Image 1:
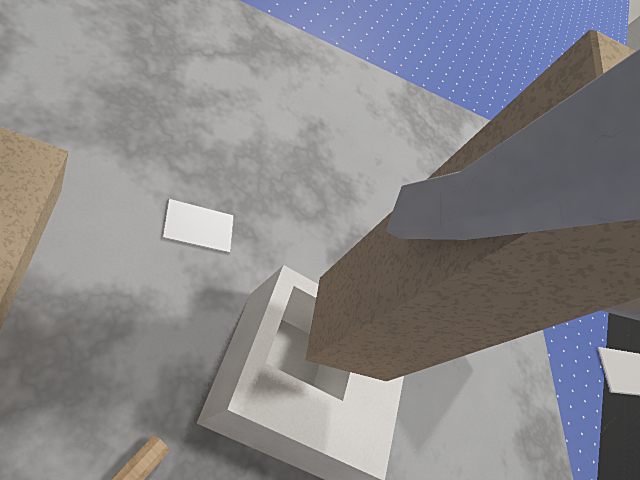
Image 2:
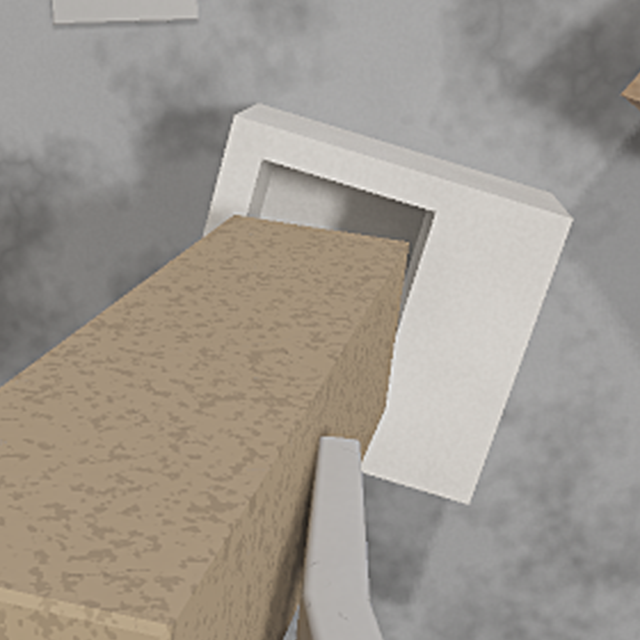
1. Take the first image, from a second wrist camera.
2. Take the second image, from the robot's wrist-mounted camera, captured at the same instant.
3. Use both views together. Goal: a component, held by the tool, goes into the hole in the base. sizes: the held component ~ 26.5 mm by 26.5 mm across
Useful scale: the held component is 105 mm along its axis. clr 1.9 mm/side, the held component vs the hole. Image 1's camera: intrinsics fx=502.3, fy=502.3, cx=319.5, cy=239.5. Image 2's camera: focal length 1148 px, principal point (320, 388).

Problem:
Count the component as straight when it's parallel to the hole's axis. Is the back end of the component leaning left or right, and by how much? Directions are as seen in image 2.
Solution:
Left, 7.9°
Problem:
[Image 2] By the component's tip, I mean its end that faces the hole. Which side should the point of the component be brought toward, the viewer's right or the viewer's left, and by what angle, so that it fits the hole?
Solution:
The viewer's left, 7.9°
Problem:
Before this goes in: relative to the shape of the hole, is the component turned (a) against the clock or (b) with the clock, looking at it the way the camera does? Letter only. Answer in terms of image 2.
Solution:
a
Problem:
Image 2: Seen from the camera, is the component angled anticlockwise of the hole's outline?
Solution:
Yes
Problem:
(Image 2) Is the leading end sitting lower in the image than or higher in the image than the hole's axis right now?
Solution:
Lower
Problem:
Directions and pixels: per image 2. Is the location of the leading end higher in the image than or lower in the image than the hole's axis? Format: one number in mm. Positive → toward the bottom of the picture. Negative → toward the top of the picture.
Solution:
2
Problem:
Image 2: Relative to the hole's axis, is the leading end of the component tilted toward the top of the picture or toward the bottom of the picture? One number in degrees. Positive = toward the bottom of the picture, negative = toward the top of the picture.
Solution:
-3.2
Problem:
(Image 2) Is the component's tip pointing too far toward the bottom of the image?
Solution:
No
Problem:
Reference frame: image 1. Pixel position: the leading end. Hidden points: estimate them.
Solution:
(351, 329)
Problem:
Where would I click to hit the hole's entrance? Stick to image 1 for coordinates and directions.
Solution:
(317, 341)
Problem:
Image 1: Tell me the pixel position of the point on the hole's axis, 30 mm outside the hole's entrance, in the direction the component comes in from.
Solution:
(366, 316)
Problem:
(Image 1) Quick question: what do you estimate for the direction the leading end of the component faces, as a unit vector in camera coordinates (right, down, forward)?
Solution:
[-0.36, 0.40, 0.84]
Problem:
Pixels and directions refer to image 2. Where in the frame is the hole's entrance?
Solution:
(323, 271)
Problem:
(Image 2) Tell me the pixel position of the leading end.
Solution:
(312, 312)
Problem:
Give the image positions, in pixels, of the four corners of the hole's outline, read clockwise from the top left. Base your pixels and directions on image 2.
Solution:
(262, 158), (436, 211), (382, 377), (216, 327)
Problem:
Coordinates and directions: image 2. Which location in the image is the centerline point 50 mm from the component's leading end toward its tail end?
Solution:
(214, 439)
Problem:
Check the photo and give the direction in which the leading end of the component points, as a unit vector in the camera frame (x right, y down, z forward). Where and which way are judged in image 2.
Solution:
[0.21, -0.35, 0.91]
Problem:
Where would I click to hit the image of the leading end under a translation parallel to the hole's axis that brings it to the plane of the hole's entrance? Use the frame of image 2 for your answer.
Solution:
(322, 281)
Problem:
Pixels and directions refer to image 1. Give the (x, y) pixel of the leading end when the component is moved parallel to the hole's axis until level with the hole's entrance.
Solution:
(317, 347)
